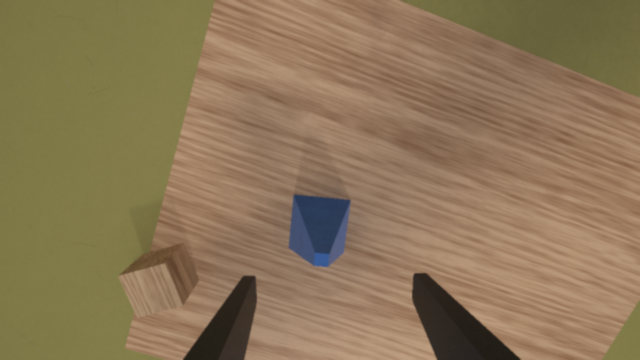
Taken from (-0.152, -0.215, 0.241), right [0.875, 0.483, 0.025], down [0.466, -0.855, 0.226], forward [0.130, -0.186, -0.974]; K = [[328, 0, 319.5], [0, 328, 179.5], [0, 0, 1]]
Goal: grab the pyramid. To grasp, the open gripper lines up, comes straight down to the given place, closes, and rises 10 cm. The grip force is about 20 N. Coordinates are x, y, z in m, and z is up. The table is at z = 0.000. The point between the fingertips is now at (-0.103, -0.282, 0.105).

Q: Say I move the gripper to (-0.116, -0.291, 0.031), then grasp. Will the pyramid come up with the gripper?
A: Yes

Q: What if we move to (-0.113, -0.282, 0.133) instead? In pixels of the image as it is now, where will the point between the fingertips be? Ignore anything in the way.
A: (317, 315)

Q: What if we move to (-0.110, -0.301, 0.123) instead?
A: (299, 337)
